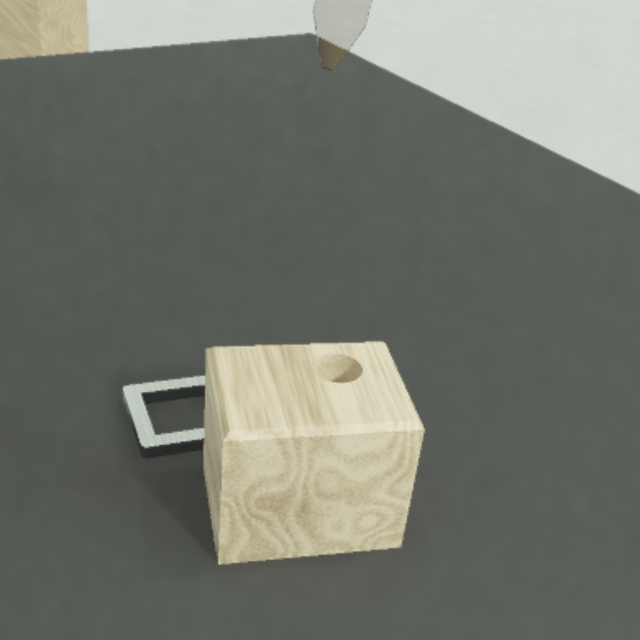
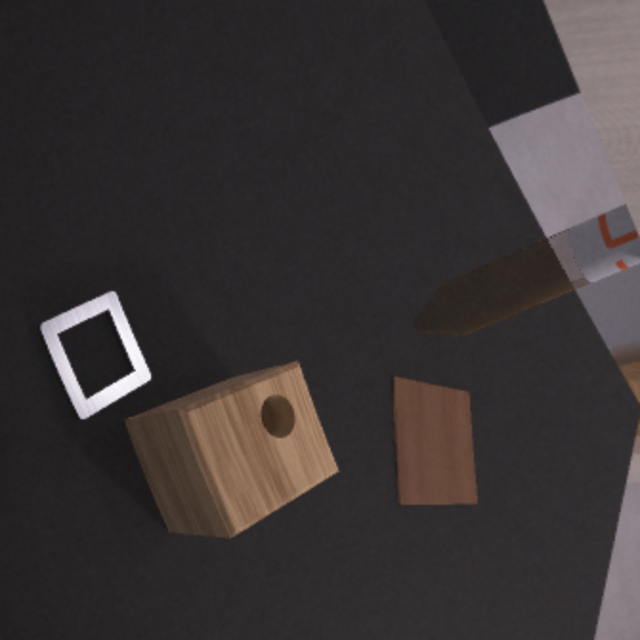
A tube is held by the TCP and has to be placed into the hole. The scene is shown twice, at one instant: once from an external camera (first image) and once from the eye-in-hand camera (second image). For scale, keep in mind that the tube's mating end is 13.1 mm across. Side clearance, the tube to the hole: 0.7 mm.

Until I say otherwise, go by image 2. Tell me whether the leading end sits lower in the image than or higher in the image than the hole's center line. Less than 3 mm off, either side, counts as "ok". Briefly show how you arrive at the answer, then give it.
Leading end at (417, 325), hole at (278, 416)
Gap along the axis ≈ 76.4 mm
Pushed straight in, it lands at (245, 370)
Its miss has a component of 51.8 px toward the top of the picture
Scale that way ≈ 3.15 px/mm
Offset = 51.8 / 3.15 = 16.4 mm
Answer: higher
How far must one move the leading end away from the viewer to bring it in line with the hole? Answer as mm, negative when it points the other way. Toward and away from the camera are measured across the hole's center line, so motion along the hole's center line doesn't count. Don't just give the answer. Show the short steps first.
Image 2: leading end at (417, 325), hole at (278, 416)
Image 1: leading end at (327, 69), hole at (337, 367)
Let g be the gap along the axis, d the offset away from image 2's camera, and s the offset downward in image 2
s ≈ -16.4 mm
In image 2 it looks 37.6 mm out along the axis: 0.6 g + 0.8 d + 0.05 s = 37.6
In image 1 it looks 71.7 mm out along the axis: 0.83 g + 0.08 d - 0.56 s = 71.7
Solving: g = 76.2 mm, d = -9.1 mm
Answer: 9.1
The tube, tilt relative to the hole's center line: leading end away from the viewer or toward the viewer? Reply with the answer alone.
toward
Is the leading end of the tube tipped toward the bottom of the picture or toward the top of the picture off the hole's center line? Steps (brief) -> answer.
Leading end at (417, 325)
50 mm back along its center line: (600, 247)
If it were straight, that would be at (598, 277)
The difference has a component of 32.3 px toward the top of the picture
At about 4.64 px/mm, that's 32.3 / 4.64 = 7.0 mm
Its back end leans asin(7.0 / 50) = 8° that way, so its leading end points toward the bottom of the picture
Answer: down
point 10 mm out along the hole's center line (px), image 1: (340, 337)
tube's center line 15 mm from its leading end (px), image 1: (342, 4)
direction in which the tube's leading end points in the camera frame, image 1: [-0.26, 0.86, 0.43]
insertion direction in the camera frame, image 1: [-0.13, 0.80, 0.58]
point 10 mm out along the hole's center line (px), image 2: (296, 413)
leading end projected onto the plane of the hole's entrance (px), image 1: (302, 334)
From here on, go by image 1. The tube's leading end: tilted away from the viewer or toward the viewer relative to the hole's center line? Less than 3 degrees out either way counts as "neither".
toward
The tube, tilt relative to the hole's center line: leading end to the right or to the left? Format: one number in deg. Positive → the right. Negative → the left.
-8
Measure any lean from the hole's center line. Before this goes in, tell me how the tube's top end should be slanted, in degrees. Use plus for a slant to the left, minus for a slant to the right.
+8°
